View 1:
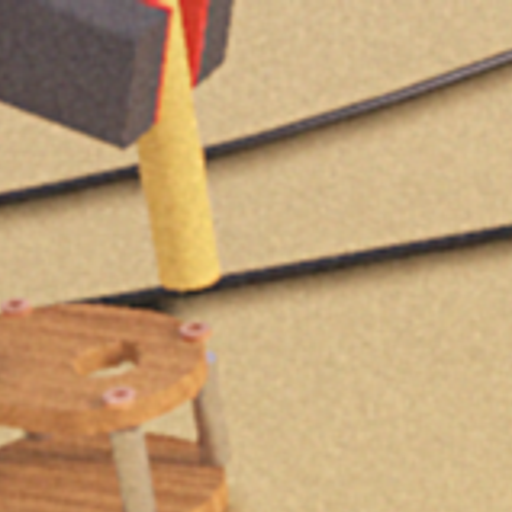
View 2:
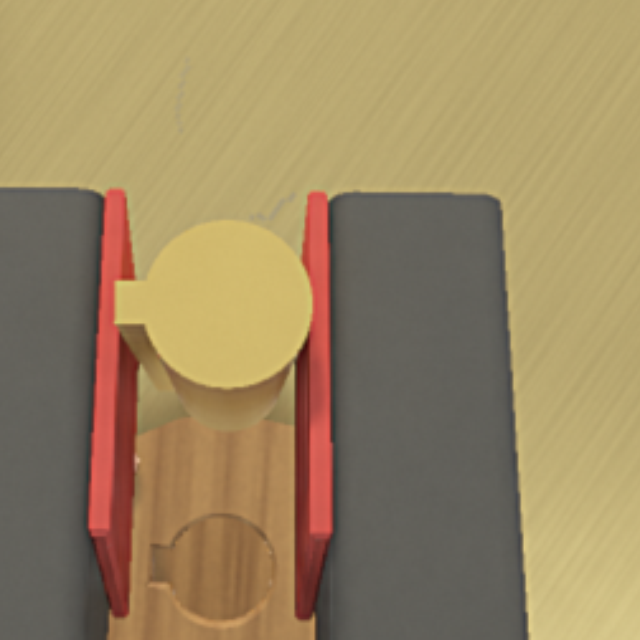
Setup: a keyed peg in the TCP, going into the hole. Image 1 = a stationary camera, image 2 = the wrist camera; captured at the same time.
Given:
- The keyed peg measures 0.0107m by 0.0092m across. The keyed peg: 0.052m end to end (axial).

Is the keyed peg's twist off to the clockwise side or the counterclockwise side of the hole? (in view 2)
counterclockwise

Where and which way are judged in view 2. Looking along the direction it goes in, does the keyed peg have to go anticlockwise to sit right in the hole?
No

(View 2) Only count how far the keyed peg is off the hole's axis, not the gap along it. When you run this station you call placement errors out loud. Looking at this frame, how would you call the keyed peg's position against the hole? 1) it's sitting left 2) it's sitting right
2

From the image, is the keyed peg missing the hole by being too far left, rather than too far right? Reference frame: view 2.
No

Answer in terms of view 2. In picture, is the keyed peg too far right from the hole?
Yes

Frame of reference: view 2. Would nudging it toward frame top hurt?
Yes
